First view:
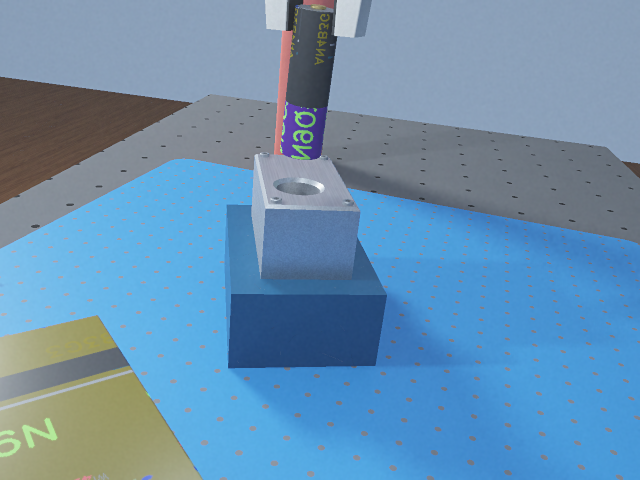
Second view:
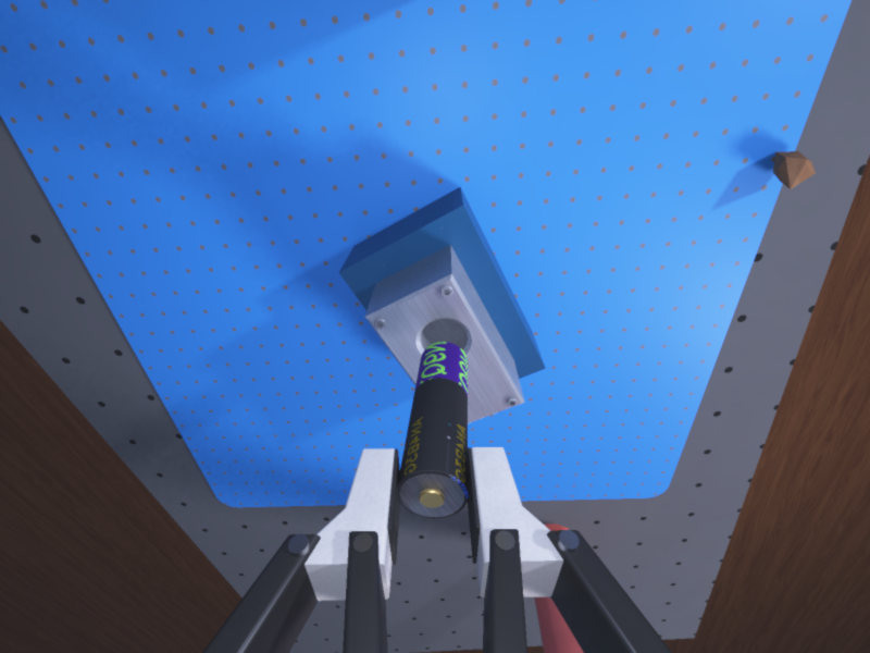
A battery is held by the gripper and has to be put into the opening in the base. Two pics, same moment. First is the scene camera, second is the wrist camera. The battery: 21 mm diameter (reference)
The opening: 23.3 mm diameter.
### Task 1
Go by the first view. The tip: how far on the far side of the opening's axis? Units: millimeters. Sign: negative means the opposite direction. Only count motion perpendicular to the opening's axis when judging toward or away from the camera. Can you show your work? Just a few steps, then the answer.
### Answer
The first view: tip at x=300, y=153, opening at x=298, y=186
The second view: tip at x=444, y=361, opening at x=443, y=341
Let g be the gap along the axis, d the offset away from the first view's camera, and s the offset to the right in the first view
s ≈ -0.6 mm
In the first view it looks 16.8 mm out along the axis: 0.94 g + 0.33 d = 16.8
In the second view it looks 8.9 mm out along the axis: 0.55 g + 0.79 d + 0.28 s = 8.9
Solving: g = 18.3 mm, d = -1.3 mm
Answer: -1.3
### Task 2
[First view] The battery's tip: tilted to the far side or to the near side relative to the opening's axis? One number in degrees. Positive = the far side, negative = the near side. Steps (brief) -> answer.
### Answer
If it were straight, the battery would be seen about 74° from end-on
It's seen about 71° from end-on
Its back end leans 74 - 71 = 3° to the near side, so its tip points to the far side
Answer: +3
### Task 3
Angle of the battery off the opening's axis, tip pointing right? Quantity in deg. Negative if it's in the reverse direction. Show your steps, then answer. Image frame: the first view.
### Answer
Tip at x=300, y=153
50 mm back along its center line: x=312, y=53
If it were straight, that would be at x=309, y=51
The difference has a component of 3.5 px right
At about 2.11 px/mm, that's 3.5 / 2.11 = 1.7 mm
Its back end leans asin(1.7 / 50) = 2° that way, so its tip points left
Answer: -2
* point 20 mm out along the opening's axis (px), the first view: x=302, y=149
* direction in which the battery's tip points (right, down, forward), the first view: [-0.13, 0.88, 0.46]
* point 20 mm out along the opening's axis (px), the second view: x=443, y=366
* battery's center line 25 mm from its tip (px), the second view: x=440, y=397
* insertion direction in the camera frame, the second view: [0.02, -0.52, 0.85]
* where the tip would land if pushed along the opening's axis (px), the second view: x=444, y=339
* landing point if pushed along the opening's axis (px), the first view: x=297, y=186
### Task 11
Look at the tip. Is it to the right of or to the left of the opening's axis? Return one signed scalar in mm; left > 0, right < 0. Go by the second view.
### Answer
-0.2
